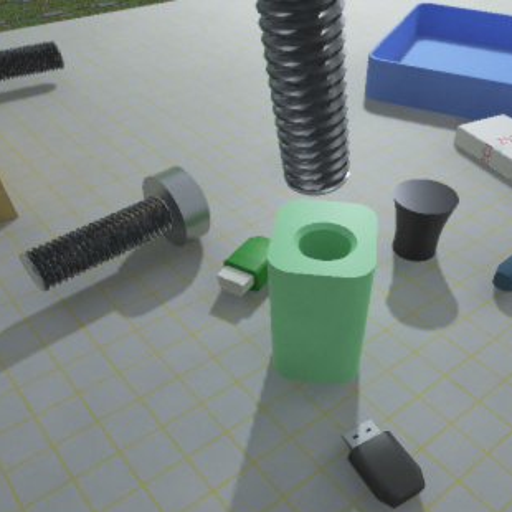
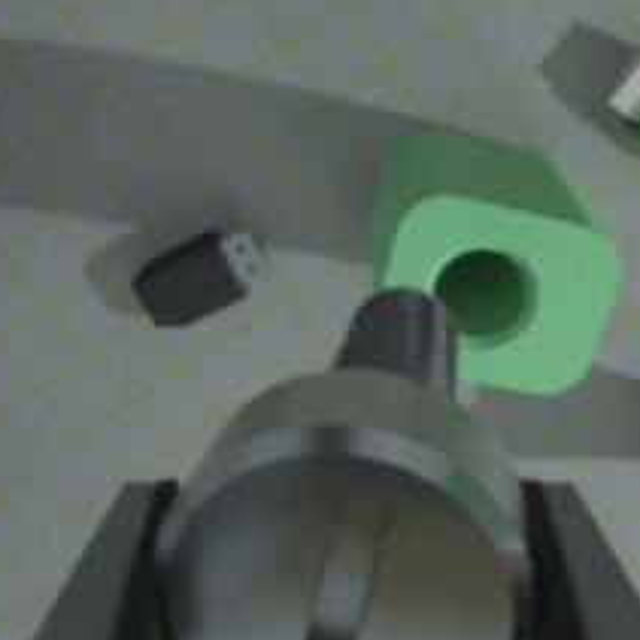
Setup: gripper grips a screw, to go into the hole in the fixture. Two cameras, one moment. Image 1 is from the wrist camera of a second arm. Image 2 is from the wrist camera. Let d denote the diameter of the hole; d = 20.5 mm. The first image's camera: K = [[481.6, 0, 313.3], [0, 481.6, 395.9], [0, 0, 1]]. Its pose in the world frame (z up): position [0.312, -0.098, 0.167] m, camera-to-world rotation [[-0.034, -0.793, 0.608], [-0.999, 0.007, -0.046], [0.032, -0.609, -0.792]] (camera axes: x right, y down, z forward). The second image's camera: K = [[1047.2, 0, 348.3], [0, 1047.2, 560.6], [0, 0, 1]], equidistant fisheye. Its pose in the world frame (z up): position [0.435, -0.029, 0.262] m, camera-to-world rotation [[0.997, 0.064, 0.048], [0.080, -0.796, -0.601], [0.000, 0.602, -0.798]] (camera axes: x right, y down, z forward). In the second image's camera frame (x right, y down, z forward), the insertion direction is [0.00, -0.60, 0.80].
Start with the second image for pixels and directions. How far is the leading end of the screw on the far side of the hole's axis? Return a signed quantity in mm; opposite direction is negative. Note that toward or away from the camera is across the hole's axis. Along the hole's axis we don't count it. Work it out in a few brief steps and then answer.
The second image: tip at x=403, y=338, hole at x=481, y=297
The first image: tip at x=317, y=175, hole at x=325, y=240
Let g be the gap along the axis, d the offset away from the second image's camera, and s the offset to the right in the second image
s ≈ -16.2 mm
In the second image it looks 3.3 mm out along the axis: 0.4 g + 0.91 d + 0.08 s = 3.3
In the first image it looks 18.2 mm out along the axis: 0.82 g + 0.21 d + 0.52 s = 18.2
Solving: g = 35.1 mm, d = -10.4 mm
Answer: -10.4
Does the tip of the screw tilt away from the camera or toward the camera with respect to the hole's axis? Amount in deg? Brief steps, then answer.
Tip at x=403, y=338
50 mm back along its center line: x=377, y=446
If it were straight, that would be at x=419, y=494
The difference has a component of 51.8 px toward the camera
At about 6.35 px/mm, that's 51.8 / 6.35 = 8.2 mm
Its back end leans asin(8.2 / 50) = 9° that way, so its tip points away from the camera
Answer: Away, 9°
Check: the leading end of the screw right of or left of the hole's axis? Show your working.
Tip at x=403, y=338, hole at x=481, y=297
Gap along the axis ≈ 35.0 mm
Pushed straight in, it lands at x=395, y=267
Its miss has a component of 77.9 px left
Scale that way ≈ 4.82 px/mm
Offset = 77.9 / 4.82 = 16.2 mm
Answer: Left
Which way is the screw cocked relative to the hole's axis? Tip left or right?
Right
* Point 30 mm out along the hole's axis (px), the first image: x=329, y=161
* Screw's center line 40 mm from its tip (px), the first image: x=301, y=17
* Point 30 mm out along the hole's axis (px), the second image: x=499, y=360
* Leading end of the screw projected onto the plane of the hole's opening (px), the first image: x=313, y=271
